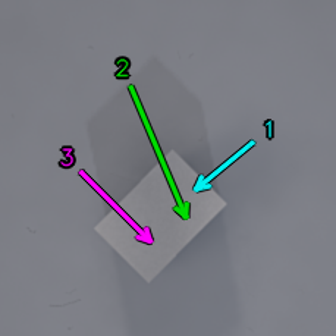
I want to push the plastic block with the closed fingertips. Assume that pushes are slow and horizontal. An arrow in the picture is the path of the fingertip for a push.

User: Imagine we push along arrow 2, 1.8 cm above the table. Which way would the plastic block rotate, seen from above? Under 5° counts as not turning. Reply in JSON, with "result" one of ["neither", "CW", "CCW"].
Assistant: {"result": "CW"}
